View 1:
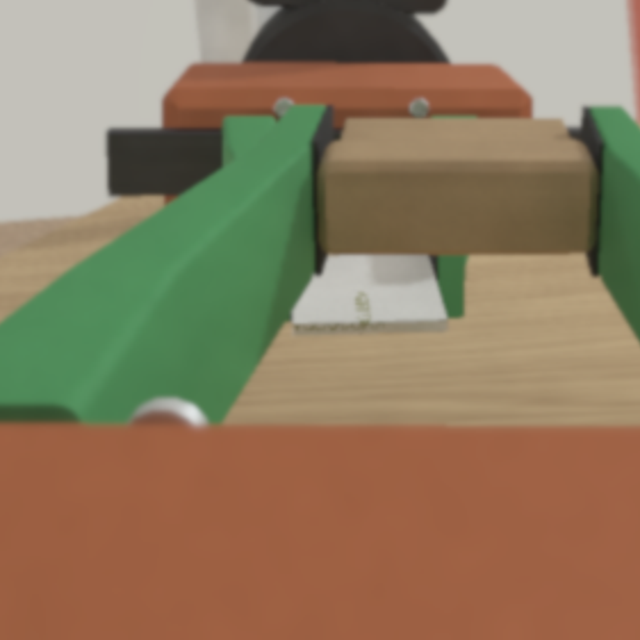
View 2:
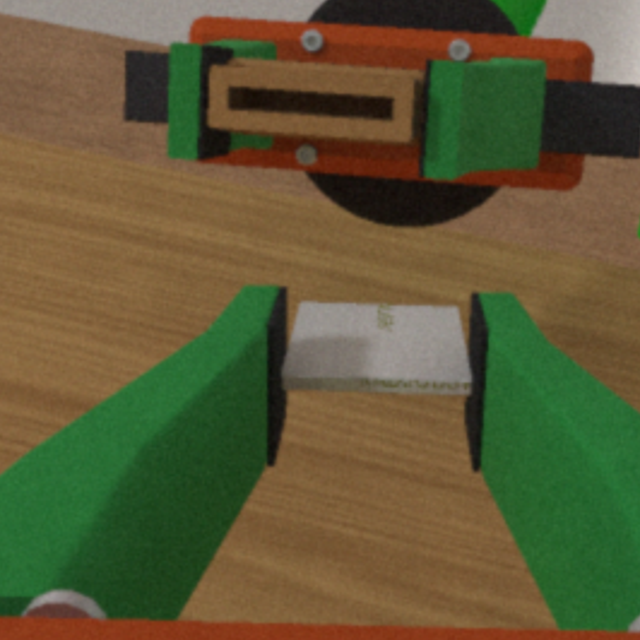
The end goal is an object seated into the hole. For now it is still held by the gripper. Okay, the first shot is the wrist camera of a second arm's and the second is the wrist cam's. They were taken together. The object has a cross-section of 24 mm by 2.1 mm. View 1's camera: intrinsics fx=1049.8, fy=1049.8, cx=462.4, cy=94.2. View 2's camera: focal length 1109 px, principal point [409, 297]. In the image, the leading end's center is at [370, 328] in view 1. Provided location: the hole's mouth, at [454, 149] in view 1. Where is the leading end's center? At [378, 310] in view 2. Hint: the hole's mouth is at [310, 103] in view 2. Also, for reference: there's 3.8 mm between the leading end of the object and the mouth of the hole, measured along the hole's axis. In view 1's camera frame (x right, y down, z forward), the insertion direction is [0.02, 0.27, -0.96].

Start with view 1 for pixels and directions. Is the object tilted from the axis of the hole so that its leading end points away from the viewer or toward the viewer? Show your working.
Leading end at [370, 328]
30 mm back along its center line: [363, 263]
If it were straight, that would be at [380, 249]
The difference has a component of 15.0 px away from the viewer
At about 5.04 px/mm, that's 15.0 / 5.04 = 3.0 mm
Its tail end leans asin(3.0 / 30) = 6° that way, so its leading end points toward the viewer
=> toward
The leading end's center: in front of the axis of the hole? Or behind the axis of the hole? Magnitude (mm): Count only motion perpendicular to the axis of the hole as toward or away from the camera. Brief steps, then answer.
Leading end at [370, 328], hole at [454, 149]
Gap along the axis ≈ 3.8 mm
Pushed straight in, it lands at [369, 340]
Its miss has a component of 194.7 px away from the viewer
Scale that way ≈ 6.25 px/mm
Offset = 194.7 / 6.25 = 31.2 mm
=> 31.2 mm behind
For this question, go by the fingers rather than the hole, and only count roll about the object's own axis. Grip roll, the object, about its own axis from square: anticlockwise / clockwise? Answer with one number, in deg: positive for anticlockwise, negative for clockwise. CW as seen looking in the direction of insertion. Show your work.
Across its leading end, its midline runs from [292, 330] to [447, 326]
Square in the fingers, that would run from [292, 330] to [447, 326]
So it's rolled about 0°
=> 0
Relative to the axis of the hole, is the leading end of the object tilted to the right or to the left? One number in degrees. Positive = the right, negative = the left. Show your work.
Leading end at [370, 328]
30 mm back along its center line: [363, 263]
If it were straight, that would be at [380, 249]
The difference has a component of 16.4 px to the left
At about 5.48 px/mm, that's 16.4 / 5.48 = 3.0 mm
Its tail end leans asin(3.0 / 30) = 6° that way, so its leading end points to the right
=> +6
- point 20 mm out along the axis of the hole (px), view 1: [452, 110]
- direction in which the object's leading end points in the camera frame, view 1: [0.13, 0.17, -0.98]
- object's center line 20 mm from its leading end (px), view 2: [377, 354]
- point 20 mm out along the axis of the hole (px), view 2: [284, 105]
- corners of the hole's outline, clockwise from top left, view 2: [228, 85], [394, 97], [392, 121], [227, 109]
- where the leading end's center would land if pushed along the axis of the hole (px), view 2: [381, 305]
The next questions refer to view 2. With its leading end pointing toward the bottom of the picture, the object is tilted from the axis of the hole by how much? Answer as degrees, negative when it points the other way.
-6
